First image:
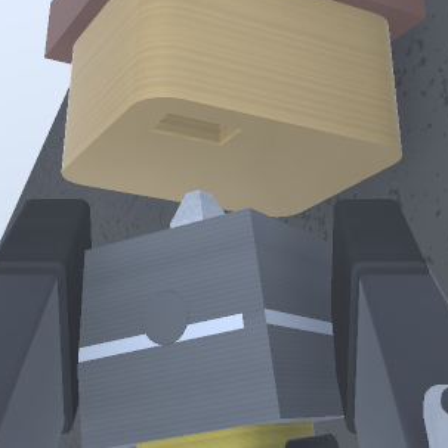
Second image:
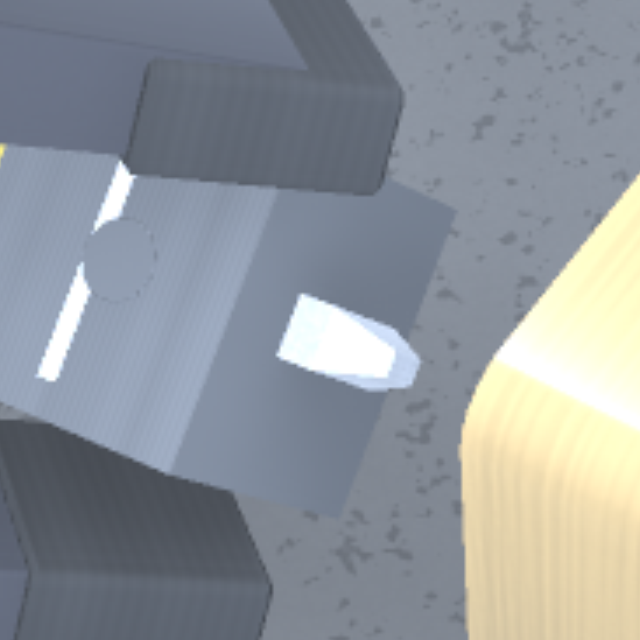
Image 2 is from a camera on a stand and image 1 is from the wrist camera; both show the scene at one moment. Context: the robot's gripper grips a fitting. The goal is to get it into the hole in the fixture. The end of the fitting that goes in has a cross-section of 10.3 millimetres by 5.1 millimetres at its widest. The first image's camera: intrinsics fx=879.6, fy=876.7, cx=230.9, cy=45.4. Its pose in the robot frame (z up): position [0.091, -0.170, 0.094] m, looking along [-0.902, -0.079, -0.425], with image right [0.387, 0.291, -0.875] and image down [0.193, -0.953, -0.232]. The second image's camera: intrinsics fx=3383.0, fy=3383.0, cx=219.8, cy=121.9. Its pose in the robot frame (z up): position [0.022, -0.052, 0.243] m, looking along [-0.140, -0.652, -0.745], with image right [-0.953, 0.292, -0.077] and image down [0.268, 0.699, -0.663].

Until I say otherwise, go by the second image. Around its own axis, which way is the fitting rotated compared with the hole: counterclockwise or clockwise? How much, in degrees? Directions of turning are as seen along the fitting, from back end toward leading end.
35° clockwise
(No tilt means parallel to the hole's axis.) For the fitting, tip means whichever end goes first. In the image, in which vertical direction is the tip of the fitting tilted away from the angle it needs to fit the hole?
Up
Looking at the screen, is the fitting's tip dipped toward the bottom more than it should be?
No
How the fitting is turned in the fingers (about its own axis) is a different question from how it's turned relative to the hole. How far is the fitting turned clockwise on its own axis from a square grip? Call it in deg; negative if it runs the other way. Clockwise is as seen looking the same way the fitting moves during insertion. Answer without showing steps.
-26
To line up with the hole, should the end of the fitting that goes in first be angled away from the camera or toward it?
away
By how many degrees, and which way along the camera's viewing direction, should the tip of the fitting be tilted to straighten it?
7° away from the camera
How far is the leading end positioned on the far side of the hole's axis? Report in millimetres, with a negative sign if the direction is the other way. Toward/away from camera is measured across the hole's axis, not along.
-0.2
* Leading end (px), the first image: [199, 194]
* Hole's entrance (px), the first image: [195, 130]
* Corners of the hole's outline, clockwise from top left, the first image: [151, 130], [169, 114], [239, 130], [219, 144]
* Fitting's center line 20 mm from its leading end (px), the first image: [216, 335]
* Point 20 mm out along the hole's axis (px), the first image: [193, 260]
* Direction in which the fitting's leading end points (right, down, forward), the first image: [-0.13, -0.89, 0.43]
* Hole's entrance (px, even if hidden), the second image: [528, 416]
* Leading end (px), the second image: [403, 369]
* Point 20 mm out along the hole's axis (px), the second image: [307, 305]
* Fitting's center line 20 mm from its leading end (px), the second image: [194, 286]
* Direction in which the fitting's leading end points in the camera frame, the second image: [0.80, 0.29, -0.53]
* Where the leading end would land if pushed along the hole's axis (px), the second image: [521, 428]
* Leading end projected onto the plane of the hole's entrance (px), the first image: [200, 128]
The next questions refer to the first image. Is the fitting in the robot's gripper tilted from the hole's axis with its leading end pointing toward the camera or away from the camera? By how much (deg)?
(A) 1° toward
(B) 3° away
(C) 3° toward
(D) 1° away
C
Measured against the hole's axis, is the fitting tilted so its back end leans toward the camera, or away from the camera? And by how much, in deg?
3° away
